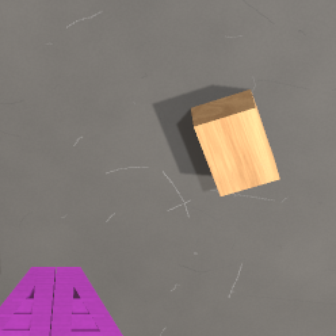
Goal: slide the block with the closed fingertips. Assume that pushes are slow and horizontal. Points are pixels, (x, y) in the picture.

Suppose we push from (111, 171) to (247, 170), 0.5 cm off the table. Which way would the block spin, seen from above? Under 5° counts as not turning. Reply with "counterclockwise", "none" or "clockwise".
counterclockwise
